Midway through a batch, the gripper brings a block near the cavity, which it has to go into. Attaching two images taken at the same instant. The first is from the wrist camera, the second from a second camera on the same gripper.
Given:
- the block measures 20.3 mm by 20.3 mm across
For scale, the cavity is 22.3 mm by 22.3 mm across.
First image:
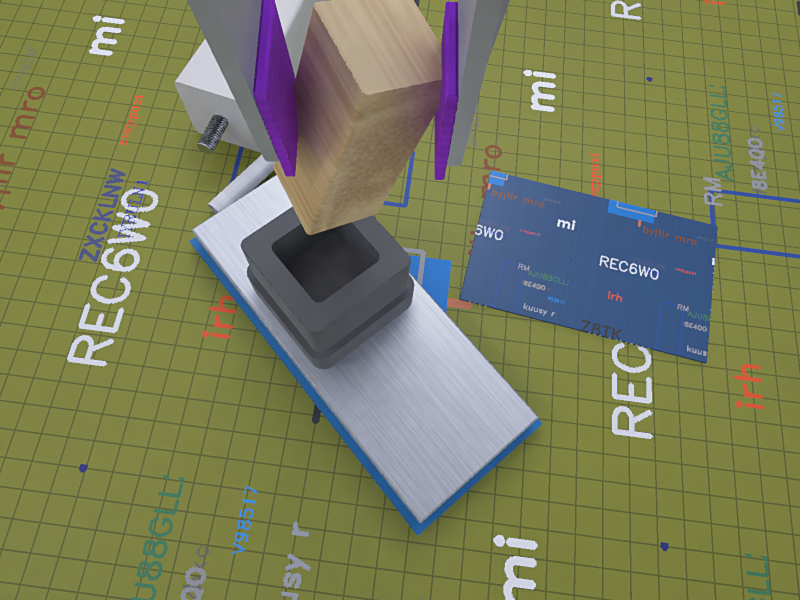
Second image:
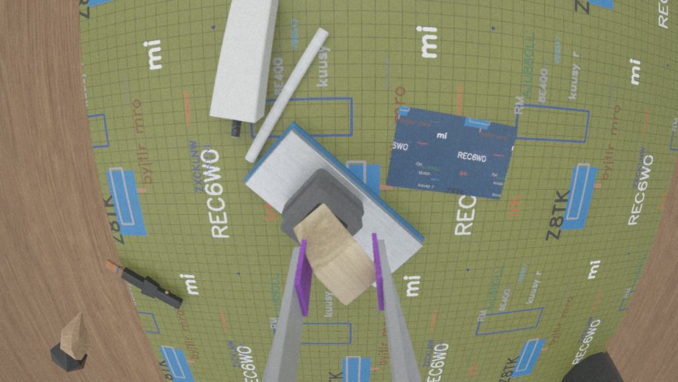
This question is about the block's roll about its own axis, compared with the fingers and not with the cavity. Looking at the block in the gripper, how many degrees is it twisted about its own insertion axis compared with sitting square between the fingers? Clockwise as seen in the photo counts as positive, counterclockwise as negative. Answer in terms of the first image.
-30°
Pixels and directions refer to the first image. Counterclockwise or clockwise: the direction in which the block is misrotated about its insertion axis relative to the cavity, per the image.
clockwise
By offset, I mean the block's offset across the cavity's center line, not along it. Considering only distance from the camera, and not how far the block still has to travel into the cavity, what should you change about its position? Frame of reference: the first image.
Move it closer to the camera
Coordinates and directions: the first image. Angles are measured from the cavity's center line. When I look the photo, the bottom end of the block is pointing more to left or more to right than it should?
left
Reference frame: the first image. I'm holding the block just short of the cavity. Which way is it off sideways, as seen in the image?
Right.
